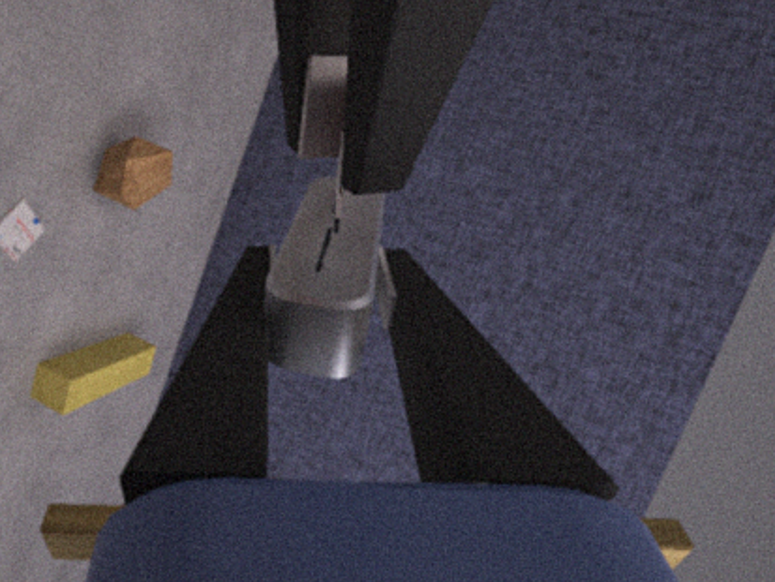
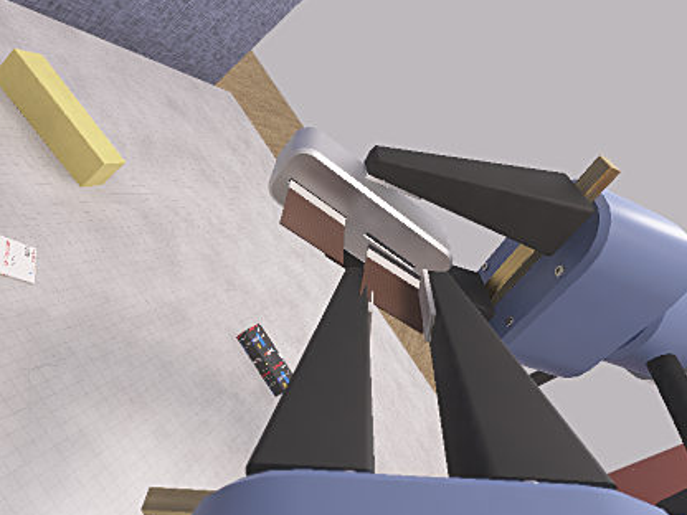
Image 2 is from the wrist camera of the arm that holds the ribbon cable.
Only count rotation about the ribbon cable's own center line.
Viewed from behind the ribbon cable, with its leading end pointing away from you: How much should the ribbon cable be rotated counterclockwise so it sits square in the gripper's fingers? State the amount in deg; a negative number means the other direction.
31
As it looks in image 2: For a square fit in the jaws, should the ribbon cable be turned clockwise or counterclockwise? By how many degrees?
Counterclockwise, 31 degrees
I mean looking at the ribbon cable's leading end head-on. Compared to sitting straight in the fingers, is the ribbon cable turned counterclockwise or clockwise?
Counterclockwise
